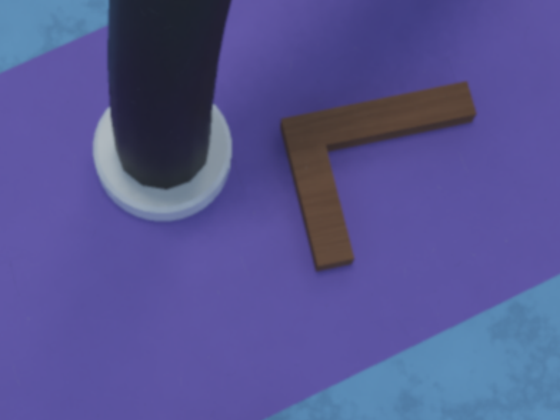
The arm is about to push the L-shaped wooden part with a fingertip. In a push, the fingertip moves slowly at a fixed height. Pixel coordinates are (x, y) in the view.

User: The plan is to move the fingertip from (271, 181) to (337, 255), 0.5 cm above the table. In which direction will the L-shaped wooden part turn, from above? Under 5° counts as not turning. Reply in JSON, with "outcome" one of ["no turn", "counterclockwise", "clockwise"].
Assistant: {"outcome": "counterclockwise"}
